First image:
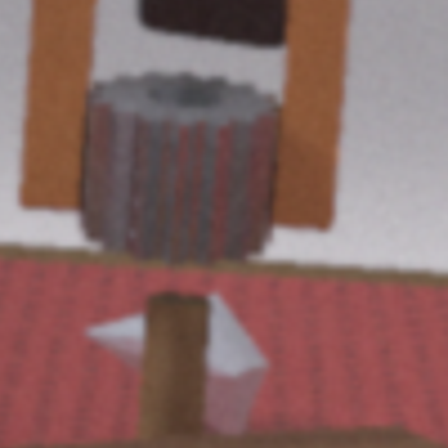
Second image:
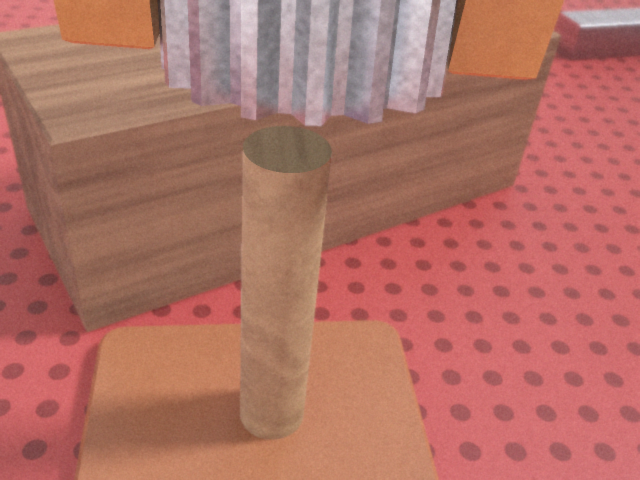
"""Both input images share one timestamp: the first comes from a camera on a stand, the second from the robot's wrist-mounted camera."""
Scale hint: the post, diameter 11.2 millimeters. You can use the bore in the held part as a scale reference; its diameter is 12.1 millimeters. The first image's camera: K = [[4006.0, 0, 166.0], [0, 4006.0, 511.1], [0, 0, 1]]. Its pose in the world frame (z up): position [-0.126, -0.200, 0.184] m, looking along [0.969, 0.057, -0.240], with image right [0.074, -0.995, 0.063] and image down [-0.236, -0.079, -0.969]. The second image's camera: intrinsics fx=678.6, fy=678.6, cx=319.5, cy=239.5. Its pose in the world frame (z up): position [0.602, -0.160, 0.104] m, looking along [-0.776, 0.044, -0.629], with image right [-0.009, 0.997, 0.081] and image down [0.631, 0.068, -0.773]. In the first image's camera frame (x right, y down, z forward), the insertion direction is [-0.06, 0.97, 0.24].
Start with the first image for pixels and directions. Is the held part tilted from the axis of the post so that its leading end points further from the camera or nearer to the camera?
Further
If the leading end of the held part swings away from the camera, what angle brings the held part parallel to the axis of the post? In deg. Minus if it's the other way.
-7
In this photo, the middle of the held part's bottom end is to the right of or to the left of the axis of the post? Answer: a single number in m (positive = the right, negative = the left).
-0.0014
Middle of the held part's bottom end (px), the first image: (174, 236)
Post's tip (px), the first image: (179, 298)
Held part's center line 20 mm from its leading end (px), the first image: (183, 120)
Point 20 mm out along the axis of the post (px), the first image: (186, 179)
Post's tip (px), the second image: (287, 148)
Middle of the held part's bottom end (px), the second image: (304, 72)
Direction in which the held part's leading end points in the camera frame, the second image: [-0.06, 0.85, 0.52]
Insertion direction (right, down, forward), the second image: [-0.08, 0.77, 0.63]
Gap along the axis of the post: 0.0104 m
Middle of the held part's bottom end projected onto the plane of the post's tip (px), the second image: (298, 148)
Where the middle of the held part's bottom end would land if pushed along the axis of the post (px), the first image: (170, 298)
